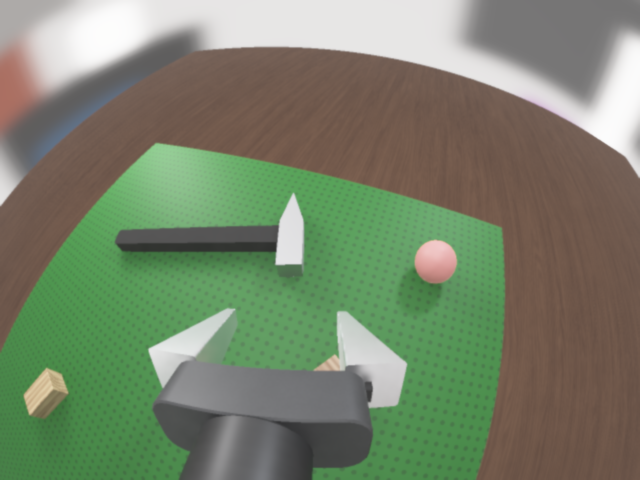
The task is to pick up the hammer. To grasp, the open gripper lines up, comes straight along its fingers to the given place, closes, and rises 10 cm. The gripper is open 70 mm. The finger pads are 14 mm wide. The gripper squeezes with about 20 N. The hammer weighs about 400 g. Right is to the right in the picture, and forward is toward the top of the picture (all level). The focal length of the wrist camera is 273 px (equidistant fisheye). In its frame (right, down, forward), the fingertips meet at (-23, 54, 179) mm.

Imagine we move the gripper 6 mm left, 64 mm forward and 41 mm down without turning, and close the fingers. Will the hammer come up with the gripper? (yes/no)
no

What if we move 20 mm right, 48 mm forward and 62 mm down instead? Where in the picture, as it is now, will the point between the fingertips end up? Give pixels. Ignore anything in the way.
(317, 294)

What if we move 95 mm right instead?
(421, 315)

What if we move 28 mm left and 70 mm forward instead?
(257, 236)
